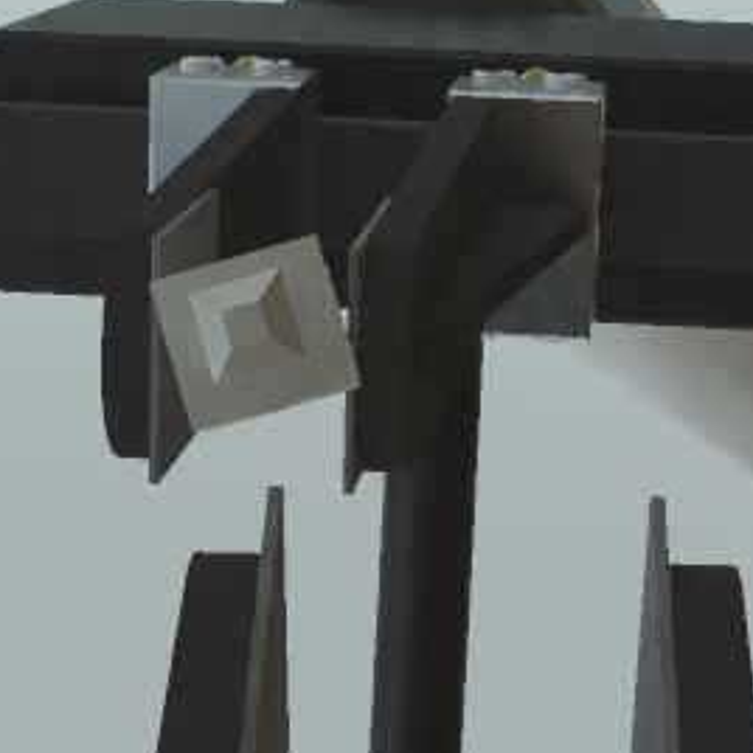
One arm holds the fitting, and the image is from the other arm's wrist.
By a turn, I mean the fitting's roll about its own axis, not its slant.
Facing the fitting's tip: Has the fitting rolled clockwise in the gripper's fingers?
No
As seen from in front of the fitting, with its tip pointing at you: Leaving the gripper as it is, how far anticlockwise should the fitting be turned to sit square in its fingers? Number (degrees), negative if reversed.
-19
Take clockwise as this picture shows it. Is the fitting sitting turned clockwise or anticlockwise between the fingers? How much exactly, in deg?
Anticlockwise, 19 degrees
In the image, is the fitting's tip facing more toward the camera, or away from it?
Toward
